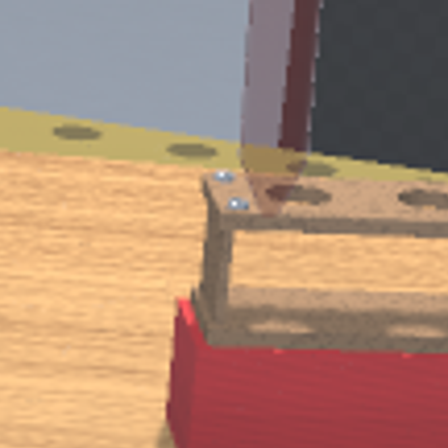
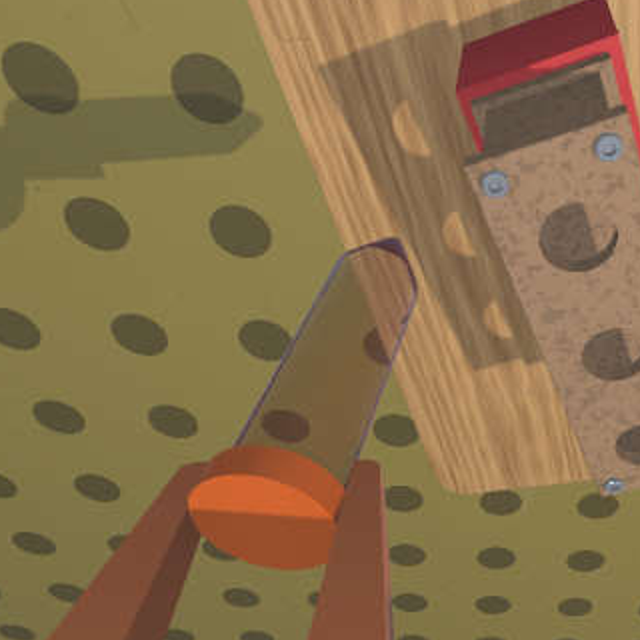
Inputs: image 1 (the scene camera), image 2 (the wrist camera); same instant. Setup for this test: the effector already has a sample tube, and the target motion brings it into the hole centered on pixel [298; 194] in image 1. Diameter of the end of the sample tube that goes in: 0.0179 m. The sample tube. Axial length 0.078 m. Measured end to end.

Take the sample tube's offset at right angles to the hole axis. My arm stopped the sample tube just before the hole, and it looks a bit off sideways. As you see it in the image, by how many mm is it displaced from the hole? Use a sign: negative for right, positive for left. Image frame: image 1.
+7 mm

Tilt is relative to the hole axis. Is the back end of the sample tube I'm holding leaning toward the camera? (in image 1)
Yes.

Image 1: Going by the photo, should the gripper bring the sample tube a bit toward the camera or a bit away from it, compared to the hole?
A bit away from the camera, 41 mm.

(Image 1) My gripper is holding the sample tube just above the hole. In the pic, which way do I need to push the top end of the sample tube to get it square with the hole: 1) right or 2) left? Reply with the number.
1

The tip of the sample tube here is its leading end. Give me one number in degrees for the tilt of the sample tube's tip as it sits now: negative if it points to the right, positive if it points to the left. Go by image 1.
-2°
